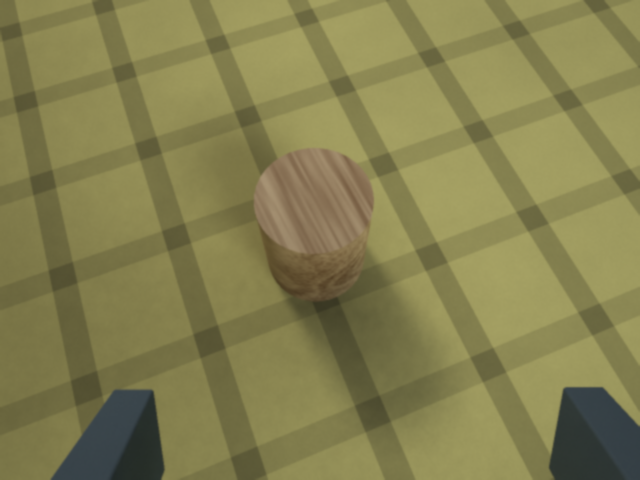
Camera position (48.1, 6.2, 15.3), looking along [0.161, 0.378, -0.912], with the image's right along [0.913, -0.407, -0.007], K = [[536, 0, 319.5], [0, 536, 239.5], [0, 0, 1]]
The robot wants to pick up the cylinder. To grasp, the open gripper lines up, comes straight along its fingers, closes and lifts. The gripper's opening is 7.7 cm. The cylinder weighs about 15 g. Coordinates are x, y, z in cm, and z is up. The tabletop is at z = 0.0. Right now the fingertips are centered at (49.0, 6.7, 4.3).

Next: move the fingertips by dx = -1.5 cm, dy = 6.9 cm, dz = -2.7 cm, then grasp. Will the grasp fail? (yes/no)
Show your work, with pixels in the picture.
Open fingertips: (62, 228) and (333, 226)
Their height above the table: 1.6 cm
Way in: a finger hits the cylinder at (336, 249).
Answer: yes
